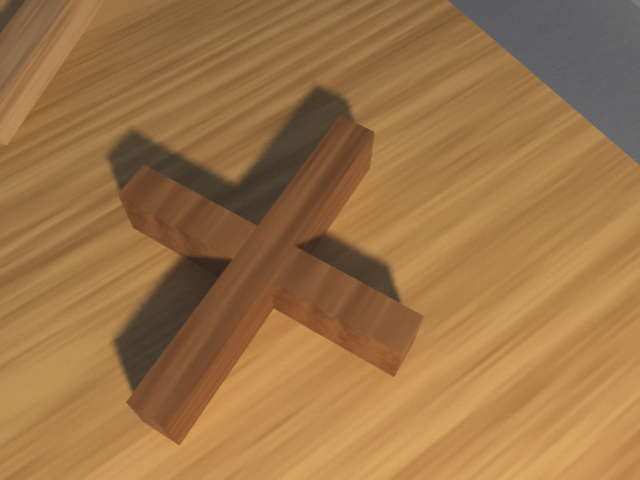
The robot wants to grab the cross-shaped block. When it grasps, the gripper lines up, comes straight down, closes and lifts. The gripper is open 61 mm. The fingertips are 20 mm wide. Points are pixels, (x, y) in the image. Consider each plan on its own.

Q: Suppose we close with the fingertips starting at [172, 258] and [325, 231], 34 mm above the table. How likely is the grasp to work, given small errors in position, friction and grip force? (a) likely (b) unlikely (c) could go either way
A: b

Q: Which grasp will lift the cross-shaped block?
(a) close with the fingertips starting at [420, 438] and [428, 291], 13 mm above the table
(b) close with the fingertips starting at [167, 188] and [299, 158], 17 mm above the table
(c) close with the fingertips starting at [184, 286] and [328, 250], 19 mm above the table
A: (c)

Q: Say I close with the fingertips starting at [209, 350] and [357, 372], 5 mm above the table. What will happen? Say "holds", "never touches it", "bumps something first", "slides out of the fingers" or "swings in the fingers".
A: bumps something first

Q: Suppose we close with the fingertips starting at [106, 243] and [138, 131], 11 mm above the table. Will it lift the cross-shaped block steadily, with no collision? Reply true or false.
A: false
